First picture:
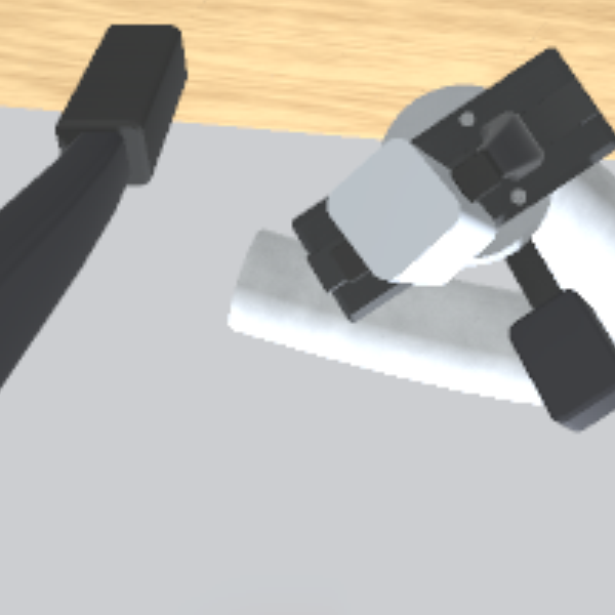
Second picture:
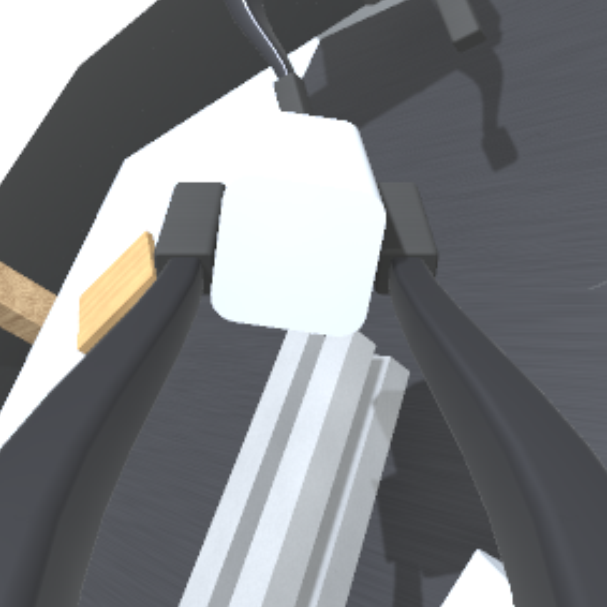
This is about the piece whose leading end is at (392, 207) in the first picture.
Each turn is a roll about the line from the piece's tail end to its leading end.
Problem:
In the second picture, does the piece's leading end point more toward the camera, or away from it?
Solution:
away
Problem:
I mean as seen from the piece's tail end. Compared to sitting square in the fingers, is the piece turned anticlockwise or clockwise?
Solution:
clockwise
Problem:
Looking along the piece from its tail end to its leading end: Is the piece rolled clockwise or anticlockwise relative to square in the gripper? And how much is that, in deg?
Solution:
clockwise, 9°
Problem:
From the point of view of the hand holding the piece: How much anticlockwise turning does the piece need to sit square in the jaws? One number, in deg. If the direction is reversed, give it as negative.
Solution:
9
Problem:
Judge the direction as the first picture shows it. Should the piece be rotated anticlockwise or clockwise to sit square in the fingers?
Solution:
clockwise
